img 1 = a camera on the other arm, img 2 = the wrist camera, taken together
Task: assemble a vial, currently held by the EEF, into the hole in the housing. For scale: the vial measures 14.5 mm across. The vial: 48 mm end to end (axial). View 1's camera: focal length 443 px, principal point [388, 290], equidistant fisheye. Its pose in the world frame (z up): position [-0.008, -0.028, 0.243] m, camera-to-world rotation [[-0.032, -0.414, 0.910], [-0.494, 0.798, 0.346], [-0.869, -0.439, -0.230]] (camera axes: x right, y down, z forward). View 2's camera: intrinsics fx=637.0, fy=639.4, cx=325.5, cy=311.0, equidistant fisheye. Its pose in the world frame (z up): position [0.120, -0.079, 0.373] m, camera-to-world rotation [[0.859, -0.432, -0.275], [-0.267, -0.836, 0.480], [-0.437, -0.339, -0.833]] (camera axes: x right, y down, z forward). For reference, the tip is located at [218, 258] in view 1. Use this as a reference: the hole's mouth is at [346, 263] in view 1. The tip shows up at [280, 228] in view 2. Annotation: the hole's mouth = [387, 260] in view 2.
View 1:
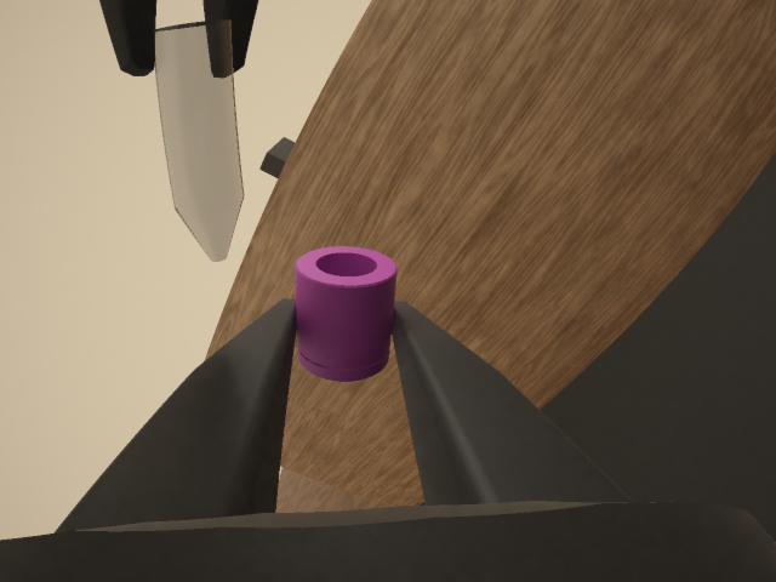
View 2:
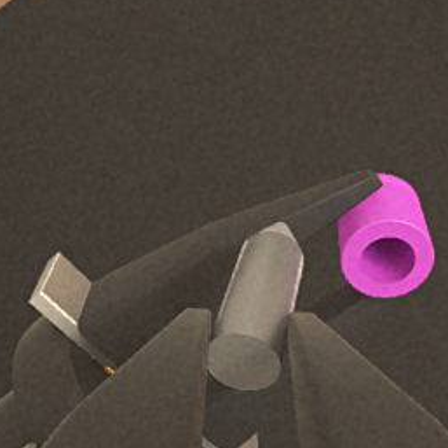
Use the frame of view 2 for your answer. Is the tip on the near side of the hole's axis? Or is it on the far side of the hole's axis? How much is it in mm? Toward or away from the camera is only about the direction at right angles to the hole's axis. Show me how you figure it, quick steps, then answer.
View 2: tip at [280, 228], hole at [387, 260]
View 1: tip at [218, 258], hole at [346, 263]
Let g be the gap along the axis, d the offset away from view 2's camera, and s the offset to the right in view 2
s ≈ -26.6 mm
In view 2 it looks -12.6 mm out along the axis: 0.57 g + 0.81 d + 0.11 s = -12.6
In view 1 it looks 0.3 mm out along the axis: 0.92 g - 0.19 d + 0.34 s = 0.3
Solving: g = 6.7 mm, d = -16.7 mm
Final answer: Near side, 16.7 mm
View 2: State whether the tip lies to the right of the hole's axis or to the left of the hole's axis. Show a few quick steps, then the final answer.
Tip at [280, 228], hole at [387, 260]
Gap along the axis ≈ 6.8 mm
Pushed straight in, it lands at [281, 214]
Its miss has a component of 102.6 px left
Scale that way ≈ 3.86 px/mm
Offset = 102.6 / 3.86 = 26.6 mm
Final answer: Left
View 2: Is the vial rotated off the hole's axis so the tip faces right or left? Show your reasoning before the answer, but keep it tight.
Tip at [280, 228]
30 mm back along its center line: [258, 304]
If it were straight, that would be at [276, 304]
The difference has a component of 17.6 px left
At about 4.82 px/mm, that's 17.6 / 4.82 = 3.7 mm
Its tail end leans asin(3.7 / 30) = 7° that way, so its tip points right
Final answer: Right
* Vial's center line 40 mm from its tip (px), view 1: [193, 65]
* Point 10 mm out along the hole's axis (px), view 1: [348, 225]
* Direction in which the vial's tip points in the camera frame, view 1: [-0.02, 0.84, 0.54]
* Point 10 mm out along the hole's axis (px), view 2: [392, 283]
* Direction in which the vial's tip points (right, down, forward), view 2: [0.10, -0.62, 0.78]
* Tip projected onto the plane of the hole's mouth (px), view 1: [221, 287]
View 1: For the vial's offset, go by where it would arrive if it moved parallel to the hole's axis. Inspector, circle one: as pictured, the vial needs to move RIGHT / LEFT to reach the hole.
Right
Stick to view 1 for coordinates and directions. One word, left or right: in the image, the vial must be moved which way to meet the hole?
right
